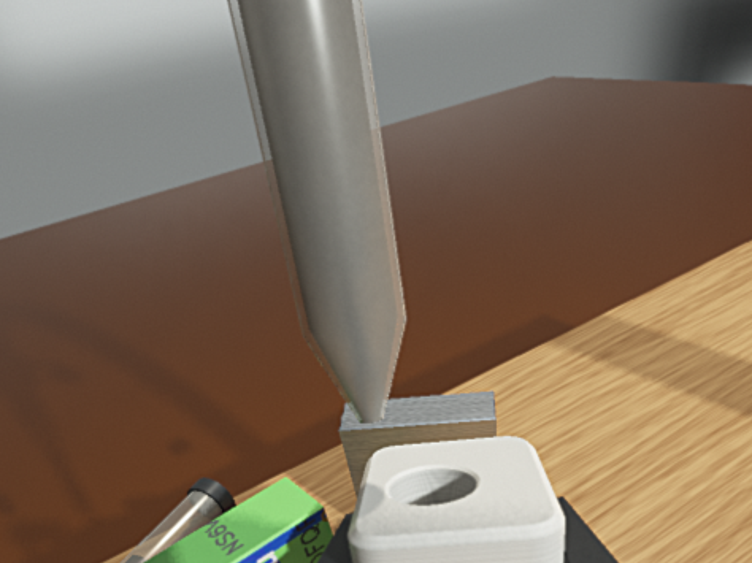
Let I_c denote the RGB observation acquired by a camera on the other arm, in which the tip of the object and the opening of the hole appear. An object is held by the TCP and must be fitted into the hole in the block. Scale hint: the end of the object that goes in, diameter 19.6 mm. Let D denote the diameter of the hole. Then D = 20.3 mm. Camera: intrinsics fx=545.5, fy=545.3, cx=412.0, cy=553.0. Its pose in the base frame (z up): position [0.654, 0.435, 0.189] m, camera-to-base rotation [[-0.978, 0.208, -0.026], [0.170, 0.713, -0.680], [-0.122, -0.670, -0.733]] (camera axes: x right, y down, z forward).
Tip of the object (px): x=371, y=420
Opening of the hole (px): x=432, y=483
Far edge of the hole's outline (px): x=428, y=466
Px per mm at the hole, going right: 4.4
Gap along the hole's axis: 1.77 cm
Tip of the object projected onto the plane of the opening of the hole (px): x=382, y=498
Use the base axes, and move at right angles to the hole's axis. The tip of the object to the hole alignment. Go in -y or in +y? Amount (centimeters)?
0.36 cm -y
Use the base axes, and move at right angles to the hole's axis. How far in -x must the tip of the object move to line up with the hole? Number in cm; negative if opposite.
1.16
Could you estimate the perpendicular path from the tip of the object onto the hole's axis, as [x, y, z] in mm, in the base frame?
[-11.6, -3.6, -1.7]
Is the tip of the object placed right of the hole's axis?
No
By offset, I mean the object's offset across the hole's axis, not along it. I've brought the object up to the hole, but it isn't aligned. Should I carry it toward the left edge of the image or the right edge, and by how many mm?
The right edge, 11.3 mm
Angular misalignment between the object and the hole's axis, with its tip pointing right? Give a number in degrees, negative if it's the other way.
2.1
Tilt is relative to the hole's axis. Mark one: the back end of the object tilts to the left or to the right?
left
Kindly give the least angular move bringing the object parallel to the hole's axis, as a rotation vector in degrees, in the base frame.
[-4, -2, -1]
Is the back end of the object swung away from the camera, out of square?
Yes
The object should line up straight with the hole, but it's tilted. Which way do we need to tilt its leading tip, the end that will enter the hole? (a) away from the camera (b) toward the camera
a
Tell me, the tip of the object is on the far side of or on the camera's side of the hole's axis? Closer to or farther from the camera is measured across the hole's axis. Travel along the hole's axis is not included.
Camera's side
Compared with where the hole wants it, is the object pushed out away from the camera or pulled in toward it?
Pulled in
